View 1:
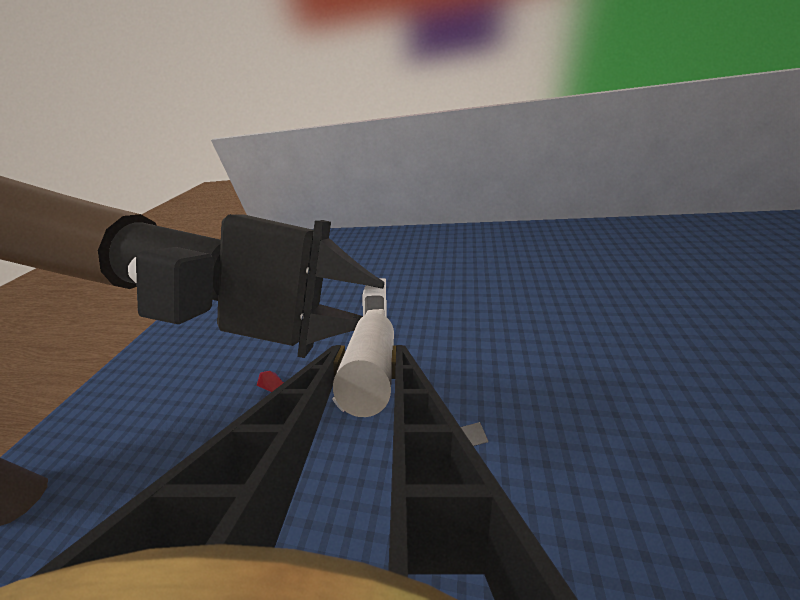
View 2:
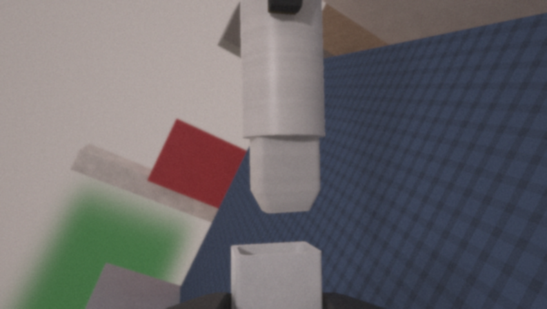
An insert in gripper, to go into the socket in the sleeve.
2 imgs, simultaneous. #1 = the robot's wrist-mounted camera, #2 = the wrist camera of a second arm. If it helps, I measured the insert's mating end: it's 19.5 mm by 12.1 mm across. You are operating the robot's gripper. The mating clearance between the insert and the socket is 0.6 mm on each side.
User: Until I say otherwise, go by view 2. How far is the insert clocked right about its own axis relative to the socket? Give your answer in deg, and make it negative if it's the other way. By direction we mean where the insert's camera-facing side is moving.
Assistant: 4
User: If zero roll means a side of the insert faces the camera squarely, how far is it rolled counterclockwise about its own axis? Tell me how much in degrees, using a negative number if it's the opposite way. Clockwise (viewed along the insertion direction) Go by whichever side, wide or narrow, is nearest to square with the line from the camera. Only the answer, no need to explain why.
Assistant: 18
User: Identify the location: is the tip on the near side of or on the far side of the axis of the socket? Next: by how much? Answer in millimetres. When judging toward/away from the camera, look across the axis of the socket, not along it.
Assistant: 3.1 mm to the far side
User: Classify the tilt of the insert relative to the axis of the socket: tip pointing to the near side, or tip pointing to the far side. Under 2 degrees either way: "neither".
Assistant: Far side
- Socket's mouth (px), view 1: (374, 310)
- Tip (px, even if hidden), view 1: (377, 320)
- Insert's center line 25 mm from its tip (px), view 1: (374, 334)
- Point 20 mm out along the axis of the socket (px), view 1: (373, 319)
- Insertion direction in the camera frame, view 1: [-0.05, -0.27, 0.96]
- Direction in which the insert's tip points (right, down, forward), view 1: [0.00, -0.26, 0.97]
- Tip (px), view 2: (285, 210)
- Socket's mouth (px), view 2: (274, 248)
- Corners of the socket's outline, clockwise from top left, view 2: (236, 246), (301, 242), (315, 251), (241, 255)
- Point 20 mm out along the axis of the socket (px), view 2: (272, 179)
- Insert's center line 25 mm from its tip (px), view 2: (283, 127)
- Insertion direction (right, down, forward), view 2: [0.02, 1.00, -0.08]
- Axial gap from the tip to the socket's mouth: 10.7 mm
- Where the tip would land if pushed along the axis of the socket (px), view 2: (286, 246)
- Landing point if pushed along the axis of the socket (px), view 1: (378, 315)
